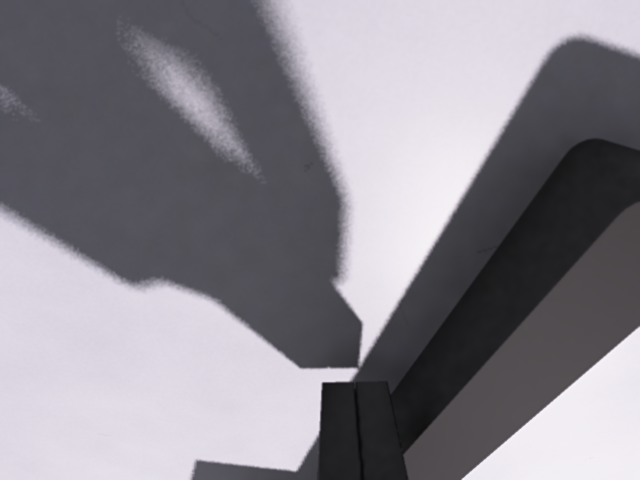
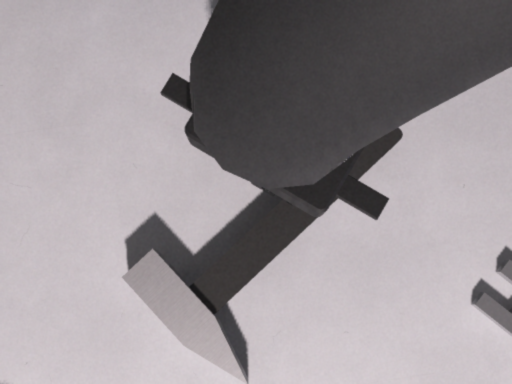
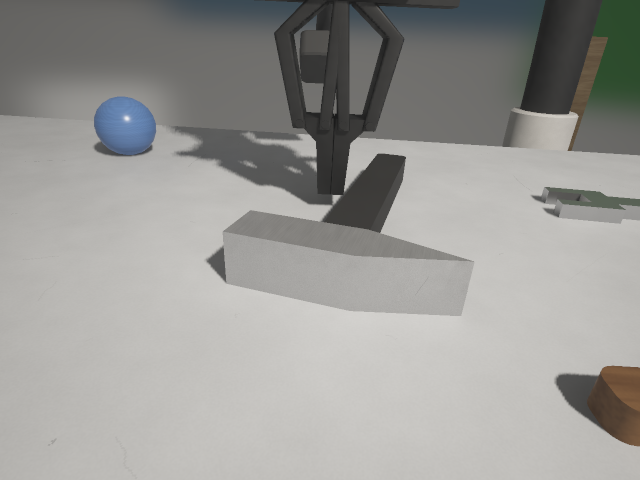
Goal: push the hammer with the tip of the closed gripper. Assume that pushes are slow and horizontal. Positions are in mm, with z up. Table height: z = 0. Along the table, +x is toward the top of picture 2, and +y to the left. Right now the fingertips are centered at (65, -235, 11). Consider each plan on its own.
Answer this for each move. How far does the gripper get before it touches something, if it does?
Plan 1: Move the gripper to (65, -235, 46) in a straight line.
All the way
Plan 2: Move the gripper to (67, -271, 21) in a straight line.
About 9 mm
